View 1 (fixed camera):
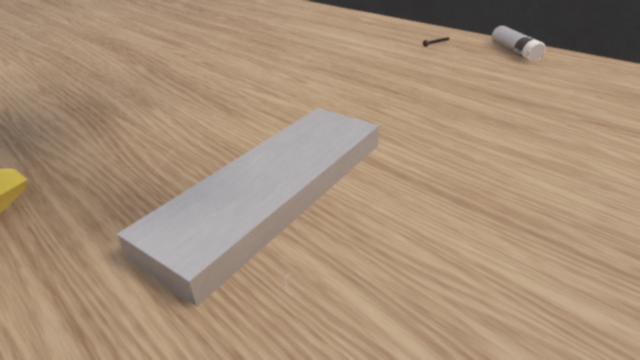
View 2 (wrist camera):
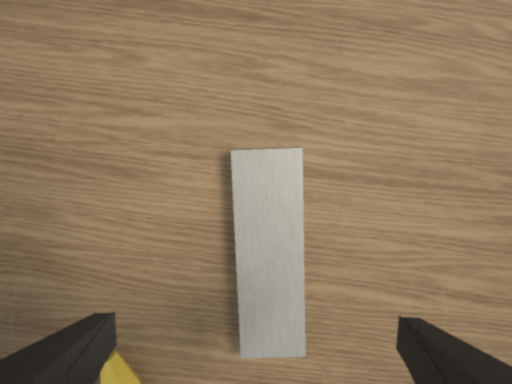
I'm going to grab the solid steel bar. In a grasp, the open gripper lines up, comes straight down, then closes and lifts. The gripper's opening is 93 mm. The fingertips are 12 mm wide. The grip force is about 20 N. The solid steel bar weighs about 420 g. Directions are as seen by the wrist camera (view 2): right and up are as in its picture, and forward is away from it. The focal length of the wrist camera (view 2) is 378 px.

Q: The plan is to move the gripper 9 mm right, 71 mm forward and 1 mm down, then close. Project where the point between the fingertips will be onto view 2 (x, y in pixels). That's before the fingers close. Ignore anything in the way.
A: (273, 281)

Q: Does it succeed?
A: No.

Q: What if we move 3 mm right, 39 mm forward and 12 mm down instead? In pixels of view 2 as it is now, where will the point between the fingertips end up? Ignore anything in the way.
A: (263, 325)

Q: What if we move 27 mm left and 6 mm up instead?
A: (174, 312)

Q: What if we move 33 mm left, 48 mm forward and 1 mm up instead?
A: (183, 290)

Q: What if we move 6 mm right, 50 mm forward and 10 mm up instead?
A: (269, 269)
